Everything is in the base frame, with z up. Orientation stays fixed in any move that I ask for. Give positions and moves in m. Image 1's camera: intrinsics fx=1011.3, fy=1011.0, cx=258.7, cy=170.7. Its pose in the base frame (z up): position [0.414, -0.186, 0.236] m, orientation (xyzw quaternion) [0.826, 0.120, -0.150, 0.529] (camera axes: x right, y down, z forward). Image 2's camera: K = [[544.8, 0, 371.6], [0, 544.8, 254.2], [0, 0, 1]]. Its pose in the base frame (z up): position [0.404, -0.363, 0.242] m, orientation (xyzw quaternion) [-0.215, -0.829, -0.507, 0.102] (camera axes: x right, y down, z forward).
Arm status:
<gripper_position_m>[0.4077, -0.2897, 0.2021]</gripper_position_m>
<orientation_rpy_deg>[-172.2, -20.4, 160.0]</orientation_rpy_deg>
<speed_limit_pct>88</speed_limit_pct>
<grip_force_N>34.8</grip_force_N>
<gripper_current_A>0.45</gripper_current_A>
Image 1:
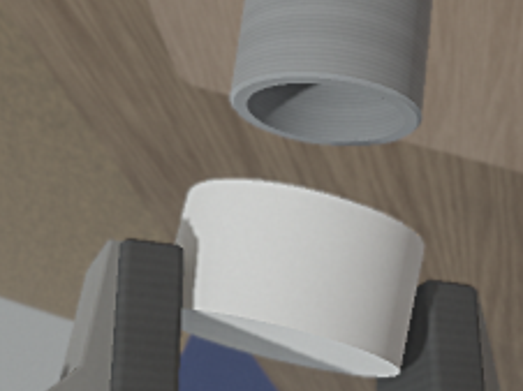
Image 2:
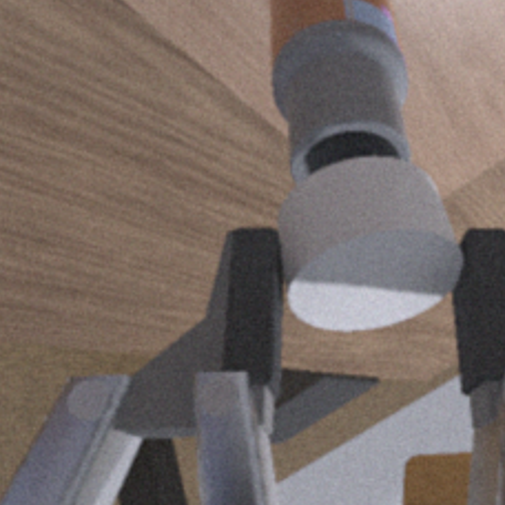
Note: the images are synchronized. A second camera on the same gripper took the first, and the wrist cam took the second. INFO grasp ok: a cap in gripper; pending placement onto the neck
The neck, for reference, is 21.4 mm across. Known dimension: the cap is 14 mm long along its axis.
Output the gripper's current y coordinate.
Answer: -0.2897
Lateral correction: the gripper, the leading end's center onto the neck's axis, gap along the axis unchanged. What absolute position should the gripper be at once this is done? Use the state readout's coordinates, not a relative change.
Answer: [0.4083, -0.2881, 0.2022]
